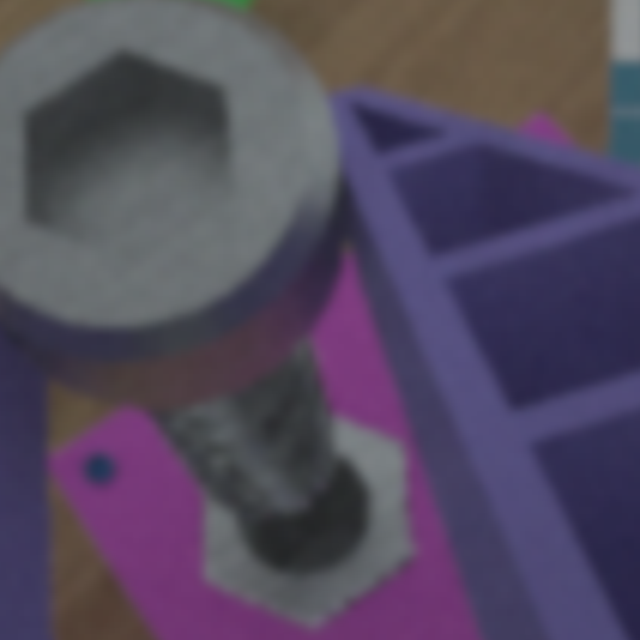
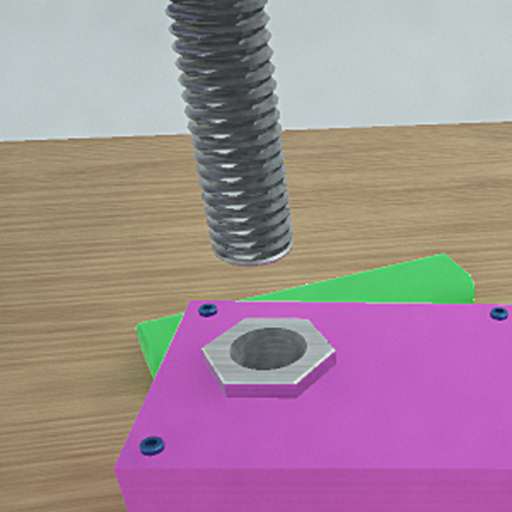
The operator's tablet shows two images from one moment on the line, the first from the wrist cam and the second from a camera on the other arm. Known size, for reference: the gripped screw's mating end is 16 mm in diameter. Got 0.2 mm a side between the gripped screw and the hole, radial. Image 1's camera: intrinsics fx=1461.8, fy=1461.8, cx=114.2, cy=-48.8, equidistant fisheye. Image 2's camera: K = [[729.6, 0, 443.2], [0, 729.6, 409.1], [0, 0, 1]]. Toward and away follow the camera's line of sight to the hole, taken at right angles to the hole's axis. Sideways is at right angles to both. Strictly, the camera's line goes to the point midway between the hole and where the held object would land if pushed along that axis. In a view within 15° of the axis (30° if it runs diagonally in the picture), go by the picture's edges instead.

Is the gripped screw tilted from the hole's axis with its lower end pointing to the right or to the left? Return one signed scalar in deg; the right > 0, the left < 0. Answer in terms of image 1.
-1
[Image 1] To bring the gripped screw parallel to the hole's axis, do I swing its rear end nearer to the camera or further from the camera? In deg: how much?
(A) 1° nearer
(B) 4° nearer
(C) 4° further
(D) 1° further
C
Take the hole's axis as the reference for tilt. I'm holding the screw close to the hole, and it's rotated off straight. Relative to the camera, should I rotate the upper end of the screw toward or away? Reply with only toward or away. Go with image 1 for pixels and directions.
away
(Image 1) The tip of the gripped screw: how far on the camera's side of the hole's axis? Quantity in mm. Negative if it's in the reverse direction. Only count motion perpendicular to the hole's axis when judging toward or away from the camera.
-1
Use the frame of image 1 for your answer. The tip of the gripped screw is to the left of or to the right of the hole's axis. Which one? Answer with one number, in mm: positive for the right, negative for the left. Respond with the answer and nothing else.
-1
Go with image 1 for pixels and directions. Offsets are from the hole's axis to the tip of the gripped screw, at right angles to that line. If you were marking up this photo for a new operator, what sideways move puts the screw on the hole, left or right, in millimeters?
Right, 1 mm
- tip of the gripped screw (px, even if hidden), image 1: x=263, y=448
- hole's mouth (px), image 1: x=303, y=510
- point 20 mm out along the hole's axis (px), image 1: x=280, y=464
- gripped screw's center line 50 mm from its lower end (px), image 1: x=190, y=292
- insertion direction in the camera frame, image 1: [0.24, 0.58, 0.77]
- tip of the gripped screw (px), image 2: x=253, y=247
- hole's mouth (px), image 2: x=268, y=347
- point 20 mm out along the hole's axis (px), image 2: x=257, y=263
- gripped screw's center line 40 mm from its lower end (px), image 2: x=219, y=25
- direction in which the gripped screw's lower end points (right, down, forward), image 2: [-0.04, 0.73, 0.68]
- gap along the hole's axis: 23 mm
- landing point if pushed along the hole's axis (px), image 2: x=267, y=343
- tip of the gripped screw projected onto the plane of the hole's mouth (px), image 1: x=292, y=502
